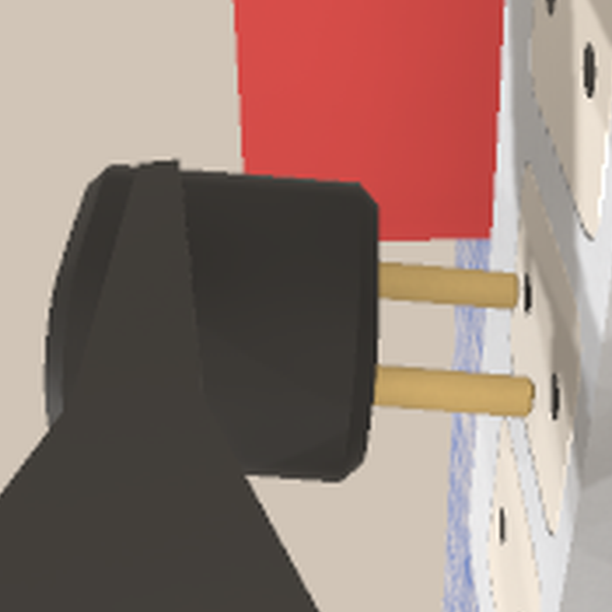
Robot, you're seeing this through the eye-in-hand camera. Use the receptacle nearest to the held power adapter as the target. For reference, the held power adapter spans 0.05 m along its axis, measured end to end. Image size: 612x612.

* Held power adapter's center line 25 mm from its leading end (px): (299, 323)

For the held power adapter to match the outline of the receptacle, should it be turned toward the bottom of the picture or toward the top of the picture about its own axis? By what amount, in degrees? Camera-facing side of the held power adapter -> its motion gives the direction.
Up, 1°
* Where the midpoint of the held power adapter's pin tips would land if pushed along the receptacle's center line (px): (540, 341)
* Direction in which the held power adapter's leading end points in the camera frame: [0.99, 0.08, -0.07]
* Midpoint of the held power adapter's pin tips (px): (524, 342)
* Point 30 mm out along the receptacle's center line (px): (270, 349)
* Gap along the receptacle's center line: 2 mm
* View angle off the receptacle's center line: 80°

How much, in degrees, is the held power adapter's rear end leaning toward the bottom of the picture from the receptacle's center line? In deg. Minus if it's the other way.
-6

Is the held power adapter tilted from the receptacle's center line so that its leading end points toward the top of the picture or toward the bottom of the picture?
Down
